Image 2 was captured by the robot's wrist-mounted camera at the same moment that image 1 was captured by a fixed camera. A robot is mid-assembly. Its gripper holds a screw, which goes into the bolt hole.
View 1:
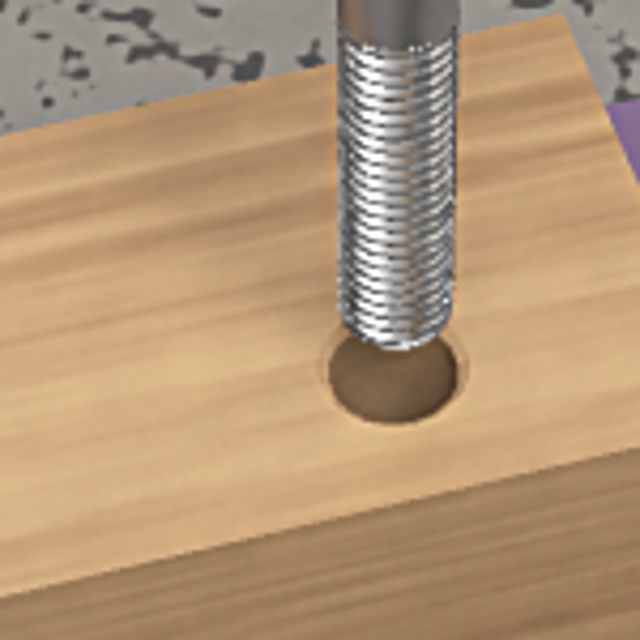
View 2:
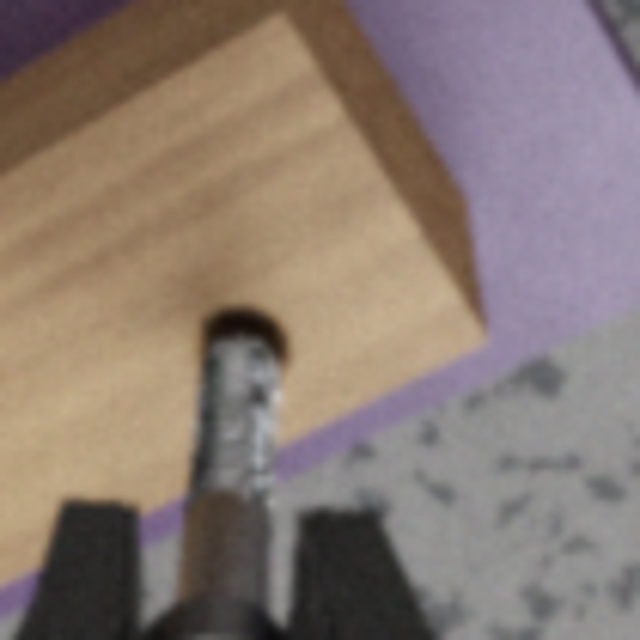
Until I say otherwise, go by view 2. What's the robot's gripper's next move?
It's lined up and straight, so guide it straight in.
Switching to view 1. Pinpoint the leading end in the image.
(395, 307)
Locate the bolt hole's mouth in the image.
(393, 366)
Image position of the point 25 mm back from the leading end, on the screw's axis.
(397, 57)
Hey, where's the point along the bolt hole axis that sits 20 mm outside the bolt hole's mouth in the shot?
(395, 174)
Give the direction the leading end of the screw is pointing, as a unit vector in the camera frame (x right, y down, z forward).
[0.01, 0.64, 0.77]
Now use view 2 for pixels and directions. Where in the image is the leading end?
(239, 372)
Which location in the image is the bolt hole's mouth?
(241, 350)
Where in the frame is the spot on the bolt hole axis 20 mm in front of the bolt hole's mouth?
(234, 446)
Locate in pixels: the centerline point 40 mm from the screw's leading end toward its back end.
(222, 593)
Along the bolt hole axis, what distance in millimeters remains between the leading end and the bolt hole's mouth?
6 mm
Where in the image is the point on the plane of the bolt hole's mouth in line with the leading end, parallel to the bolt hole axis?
(241, 346)
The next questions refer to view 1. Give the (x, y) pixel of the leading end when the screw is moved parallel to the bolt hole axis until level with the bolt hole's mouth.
(395, 362)
